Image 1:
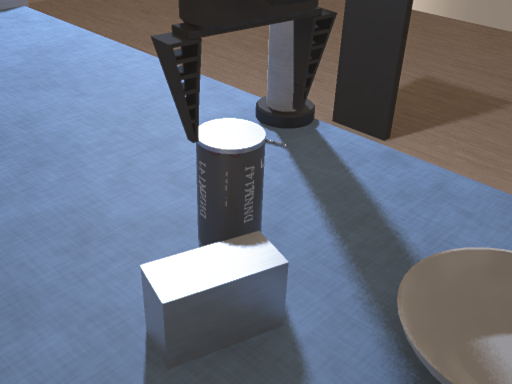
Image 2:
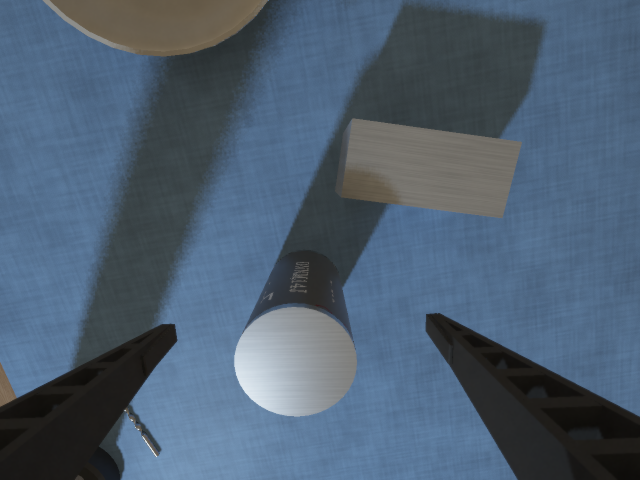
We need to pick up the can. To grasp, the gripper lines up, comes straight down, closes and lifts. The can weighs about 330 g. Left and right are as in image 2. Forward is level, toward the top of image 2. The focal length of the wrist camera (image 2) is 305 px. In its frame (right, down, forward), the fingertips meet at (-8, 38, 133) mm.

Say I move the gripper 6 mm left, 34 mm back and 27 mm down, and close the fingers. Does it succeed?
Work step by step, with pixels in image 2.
Open fingertips: (193, 362) and (392, 355)
Their height above the table: 119 mm
Way in: clear.
The fingers overlap it by 3 mm from their tips.
Width at the pads: 65 mm
Once gripped, the pads press on it head-on.
Weight: about 330 g
Center of mass: (301, 313), 3 mm horizontally from the middle of where it's gripped
The pads can hold that.
Answer: Yes.

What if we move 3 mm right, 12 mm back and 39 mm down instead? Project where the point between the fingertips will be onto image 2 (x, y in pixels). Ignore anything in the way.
(310, 313)

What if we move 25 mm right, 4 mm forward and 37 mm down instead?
(349, 286)

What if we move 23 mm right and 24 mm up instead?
(362, 359)

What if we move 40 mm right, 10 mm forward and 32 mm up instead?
(417, 346)

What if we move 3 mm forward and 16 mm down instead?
(302, 306)

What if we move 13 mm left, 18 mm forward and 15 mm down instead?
(275, 277)

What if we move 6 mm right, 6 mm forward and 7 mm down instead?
(315, 307)

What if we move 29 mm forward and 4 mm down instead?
(300, 260)
